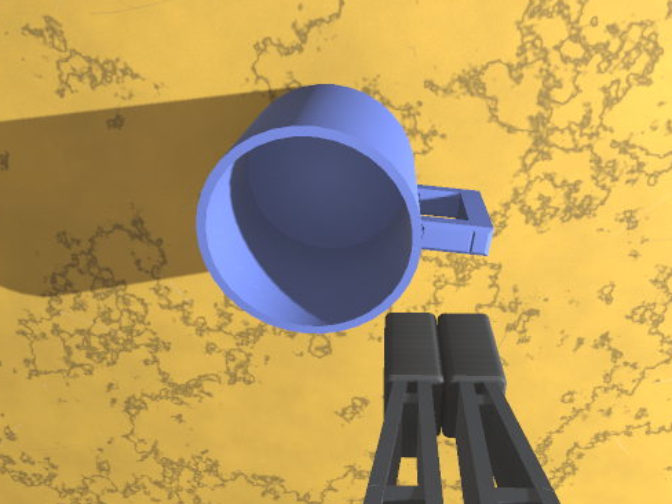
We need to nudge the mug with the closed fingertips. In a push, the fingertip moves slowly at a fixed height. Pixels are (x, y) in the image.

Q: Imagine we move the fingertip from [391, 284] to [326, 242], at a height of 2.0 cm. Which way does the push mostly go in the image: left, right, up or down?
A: left

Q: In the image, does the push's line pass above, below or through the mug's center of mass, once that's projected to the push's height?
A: Below it

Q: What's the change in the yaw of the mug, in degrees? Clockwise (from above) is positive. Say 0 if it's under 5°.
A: 29
